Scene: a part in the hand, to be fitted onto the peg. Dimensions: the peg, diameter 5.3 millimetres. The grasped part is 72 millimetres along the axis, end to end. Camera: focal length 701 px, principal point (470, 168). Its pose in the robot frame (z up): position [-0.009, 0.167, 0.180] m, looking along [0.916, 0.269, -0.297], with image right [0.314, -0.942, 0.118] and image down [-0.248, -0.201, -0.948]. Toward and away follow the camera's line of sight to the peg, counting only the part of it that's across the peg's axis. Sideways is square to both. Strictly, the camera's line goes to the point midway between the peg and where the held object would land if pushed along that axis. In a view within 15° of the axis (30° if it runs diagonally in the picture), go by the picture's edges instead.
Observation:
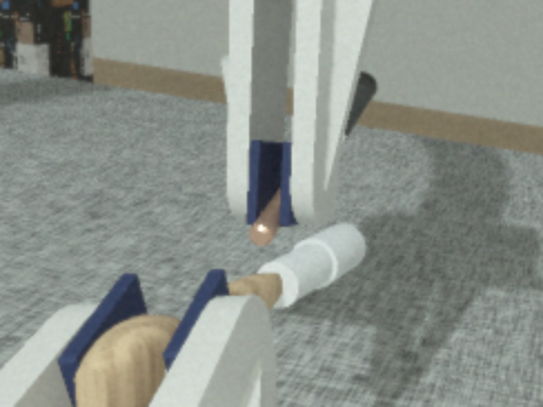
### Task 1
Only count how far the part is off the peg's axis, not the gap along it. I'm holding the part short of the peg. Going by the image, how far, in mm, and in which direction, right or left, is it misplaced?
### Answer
16.6 mm, right
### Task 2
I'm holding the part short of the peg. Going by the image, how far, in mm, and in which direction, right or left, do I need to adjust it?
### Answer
16.6 mm, left
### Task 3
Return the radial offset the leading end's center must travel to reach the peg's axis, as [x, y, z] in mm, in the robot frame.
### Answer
[-4.5, 18.7, -2.0]
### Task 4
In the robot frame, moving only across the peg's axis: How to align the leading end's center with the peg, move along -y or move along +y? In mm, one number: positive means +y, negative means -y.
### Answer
18.7
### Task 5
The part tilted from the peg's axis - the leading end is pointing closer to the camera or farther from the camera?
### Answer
farther
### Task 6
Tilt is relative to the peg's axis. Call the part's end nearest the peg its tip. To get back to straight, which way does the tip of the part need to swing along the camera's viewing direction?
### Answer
Toward the camera
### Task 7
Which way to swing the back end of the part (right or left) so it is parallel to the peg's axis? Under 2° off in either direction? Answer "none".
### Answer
right
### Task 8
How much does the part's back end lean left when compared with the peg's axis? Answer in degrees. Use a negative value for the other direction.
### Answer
16
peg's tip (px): (259, 237)
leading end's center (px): (344, 245)
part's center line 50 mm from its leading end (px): (205, 326)
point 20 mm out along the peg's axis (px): (222, 291)
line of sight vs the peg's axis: 38°
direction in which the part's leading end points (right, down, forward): [0.23, -0.13, 0.97]
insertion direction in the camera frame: [0.08, -0.43, 0.90]
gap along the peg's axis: 1.7 mm
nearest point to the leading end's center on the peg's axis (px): (256, 241)
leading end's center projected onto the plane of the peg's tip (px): (346, 241)
